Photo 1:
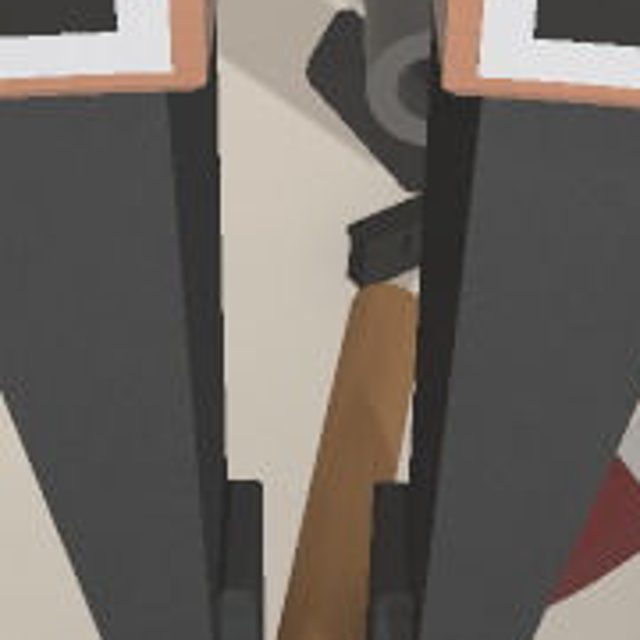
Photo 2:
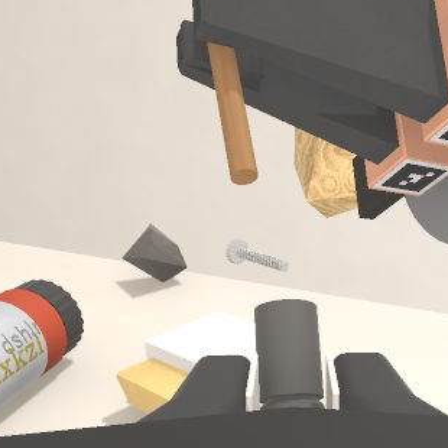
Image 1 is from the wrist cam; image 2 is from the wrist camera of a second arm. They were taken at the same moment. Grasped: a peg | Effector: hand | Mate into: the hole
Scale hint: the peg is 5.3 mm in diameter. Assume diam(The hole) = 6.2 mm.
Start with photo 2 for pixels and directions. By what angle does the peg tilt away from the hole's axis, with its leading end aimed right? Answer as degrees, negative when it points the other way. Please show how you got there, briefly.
Leading end at x=244, y=177
30 mm back along its center line: x=222, y=54
If it were straight, that would be at x=237, y=43
The difference has a component of 16.8 px left
At about 4.94 px/mm, that's 16.8 / 4.94 = 3.4 mm
Its back end leans asin(3.4 / 30) = 7° that way, so its leading end points right
So: 7

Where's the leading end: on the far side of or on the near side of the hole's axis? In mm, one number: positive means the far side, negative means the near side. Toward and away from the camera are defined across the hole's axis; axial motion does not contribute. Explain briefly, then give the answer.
Photo 2: leading end at x=244, y=177, hole at x=285, y=308
Photo 1: leading end at x=387, y=312, hole at x=435, y=90
Let g be the gap along the axis, d the offset away from photo 2's camera, and s the offset to the right in photo 2
s ≈ -6.1 mm
In photo 2 it looks 25.3 mm out along the axis: 0.96 g - 0.3 d - 0.01 s = 25.3
In photo 1 it looks -4.9 mm across the axis (right is positive): -0.84 d + 0.55 s = -4.9
Solving: g = 26.9 mm, d = 1.8 mm
So: 1.8

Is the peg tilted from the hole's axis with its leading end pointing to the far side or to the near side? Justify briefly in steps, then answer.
Leading end at x=244, y=177
30 mm back along its center line: x=222, y=54
If it were straight, that would be at x=237, y=43
The difference has a component of 9.7 px to the far side
At about 3.3 px/mm, that's 9.7 / 3.3 = 2.9 mm
Its back end leans asin(2.9 / 30) = 6° that way, so its leading end points to the near side
So: near side
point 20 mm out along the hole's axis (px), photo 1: x=448, y=209
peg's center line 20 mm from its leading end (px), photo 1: x=349, y=501
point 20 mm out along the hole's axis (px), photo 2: x=278, y=205
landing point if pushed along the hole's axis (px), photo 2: x=251, y=314
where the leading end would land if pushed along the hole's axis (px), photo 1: x=379, y=136
